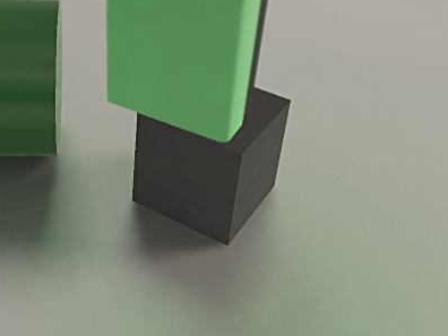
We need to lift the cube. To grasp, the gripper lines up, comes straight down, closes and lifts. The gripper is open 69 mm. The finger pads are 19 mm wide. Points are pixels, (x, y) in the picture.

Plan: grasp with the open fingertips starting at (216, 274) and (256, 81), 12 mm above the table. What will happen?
It's held firmly, and lifts cleanly.
